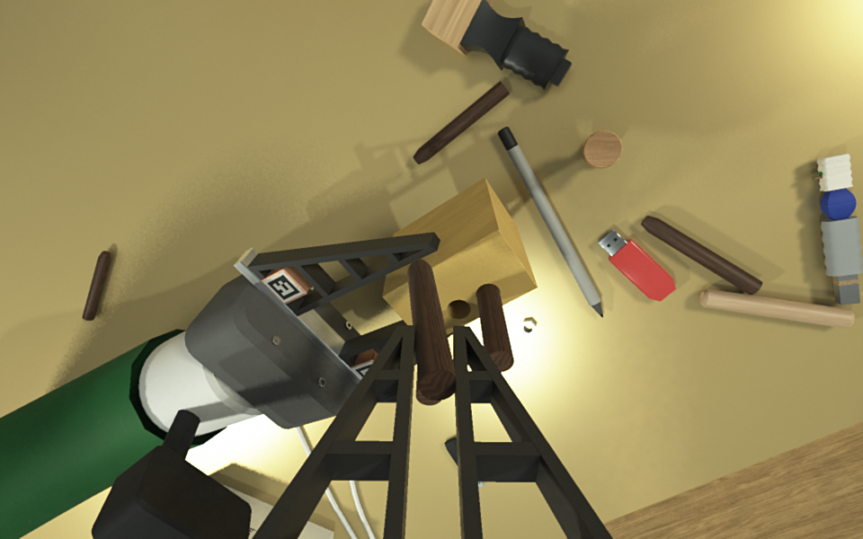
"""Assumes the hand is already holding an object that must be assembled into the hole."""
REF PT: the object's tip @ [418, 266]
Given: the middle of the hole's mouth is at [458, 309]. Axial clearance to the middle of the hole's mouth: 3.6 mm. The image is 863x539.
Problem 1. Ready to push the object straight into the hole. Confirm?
Not yet. Tilt the object's rear end 6° left and 6° to the far side, pivoting on its tip. Move the object 16.1 mm right and 24.0 mm to the far side. Then guide it straight in.
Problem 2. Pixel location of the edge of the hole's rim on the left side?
[446, 309]
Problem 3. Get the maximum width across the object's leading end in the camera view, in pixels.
16 px
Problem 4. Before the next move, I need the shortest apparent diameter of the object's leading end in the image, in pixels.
15 px
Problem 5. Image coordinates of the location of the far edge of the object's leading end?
[419, 273]
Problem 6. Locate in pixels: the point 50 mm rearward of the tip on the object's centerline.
[430, 336]
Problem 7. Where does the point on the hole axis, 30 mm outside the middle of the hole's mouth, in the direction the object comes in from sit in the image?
[462, 357]
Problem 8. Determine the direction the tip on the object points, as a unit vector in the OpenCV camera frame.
[-0.09, -0.41, 0.91]
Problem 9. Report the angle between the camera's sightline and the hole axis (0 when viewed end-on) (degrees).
36°
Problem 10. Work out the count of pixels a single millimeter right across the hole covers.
2.3
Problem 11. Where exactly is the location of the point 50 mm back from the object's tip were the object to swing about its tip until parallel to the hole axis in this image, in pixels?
[413, 350]
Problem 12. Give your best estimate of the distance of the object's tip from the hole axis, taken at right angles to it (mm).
28.9 mm
